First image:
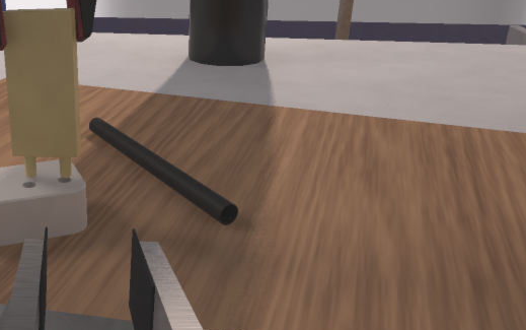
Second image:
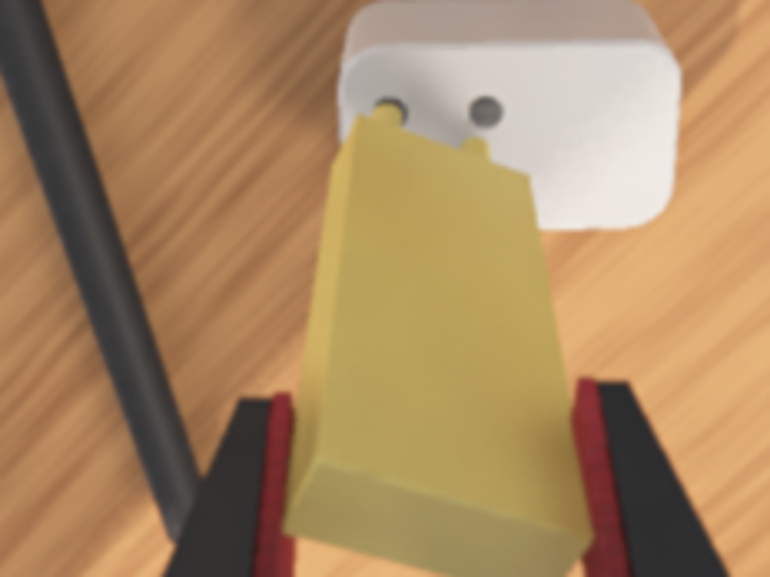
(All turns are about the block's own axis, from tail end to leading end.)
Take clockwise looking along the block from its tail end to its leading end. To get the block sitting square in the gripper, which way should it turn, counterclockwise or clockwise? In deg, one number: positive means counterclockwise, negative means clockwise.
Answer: 24
